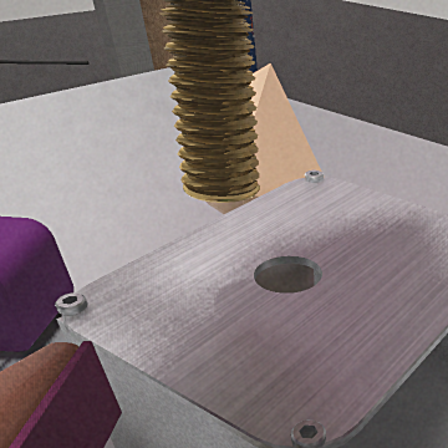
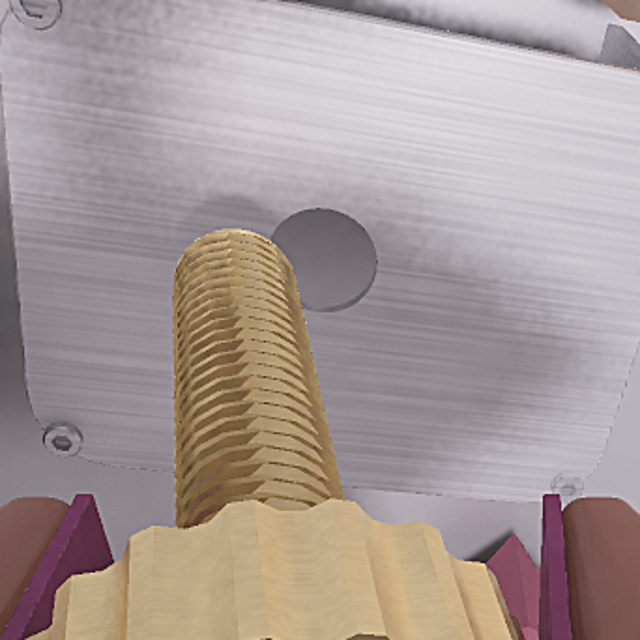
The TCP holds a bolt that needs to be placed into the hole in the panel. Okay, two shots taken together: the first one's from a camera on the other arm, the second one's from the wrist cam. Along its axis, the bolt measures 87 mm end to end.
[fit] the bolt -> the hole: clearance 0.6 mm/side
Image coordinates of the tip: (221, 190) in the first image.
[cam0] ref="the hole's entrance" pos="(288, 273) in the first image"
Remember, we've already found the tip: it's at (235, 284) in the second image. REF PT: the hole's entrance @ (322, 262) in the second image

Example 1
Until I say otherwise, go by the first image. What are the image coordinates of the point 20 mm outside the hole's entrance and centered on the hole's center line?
(282, 197)

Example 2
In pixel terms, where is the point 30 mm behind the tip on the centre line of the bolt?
(207, 19)

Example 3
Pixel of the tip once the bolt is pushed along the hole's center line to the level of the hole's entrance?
(237, 287)

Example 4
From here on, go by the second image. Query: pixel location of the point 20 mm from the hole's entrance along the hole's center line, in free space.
(323, 321)

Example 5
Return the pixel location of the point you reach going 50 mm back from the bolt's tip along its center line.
(261, 512)

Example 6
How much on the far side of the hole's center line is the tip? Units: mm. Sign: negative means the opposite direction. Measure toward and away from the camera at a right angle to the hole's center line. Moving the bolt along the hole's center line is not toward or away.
-6.2

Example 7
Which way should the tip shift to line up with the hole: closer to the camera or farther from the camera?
farther

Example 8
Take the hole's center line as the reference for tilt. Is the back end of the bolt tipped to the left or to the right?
right

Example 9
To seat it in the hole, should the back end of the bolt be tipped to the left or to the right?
left

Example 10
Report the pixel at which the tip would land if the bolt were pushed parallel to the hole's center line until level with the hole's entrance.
(244, 213)

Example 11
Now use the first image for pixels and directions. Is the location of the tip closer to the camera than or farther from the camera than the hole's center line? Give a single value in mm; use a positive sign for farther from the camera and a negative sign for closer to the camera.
-4.3
